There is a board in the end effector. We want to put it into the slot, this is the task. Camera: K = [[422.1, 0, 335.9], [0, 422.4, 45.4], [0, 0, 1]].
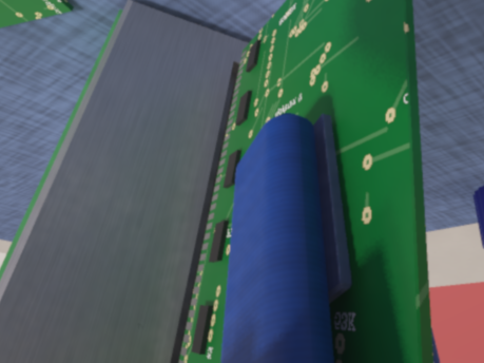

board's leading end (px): (212, 212)
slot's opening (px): (208, 210)
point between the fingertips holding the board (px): (311, 149)
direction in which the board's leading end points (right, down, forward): [-0.53, 0.44, 0.73]
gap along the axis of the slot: 5.6 mm
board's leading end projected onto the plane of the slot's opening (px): (205, 219)
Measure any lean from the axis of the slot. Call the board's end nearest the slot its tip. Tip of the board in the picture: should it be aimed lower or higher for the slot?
lower
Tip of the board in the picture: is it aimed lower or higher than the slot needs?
higher
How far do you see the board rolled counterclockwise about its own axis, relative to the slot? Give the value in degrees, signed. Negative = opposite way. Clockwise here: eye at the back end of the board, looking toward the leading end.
1
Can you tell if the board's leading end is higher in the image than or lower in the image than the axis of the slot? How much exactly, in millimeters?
lower, 2.0 mm
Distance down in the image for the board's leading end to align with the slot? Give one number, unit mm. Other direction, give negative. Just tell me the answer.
-2.0
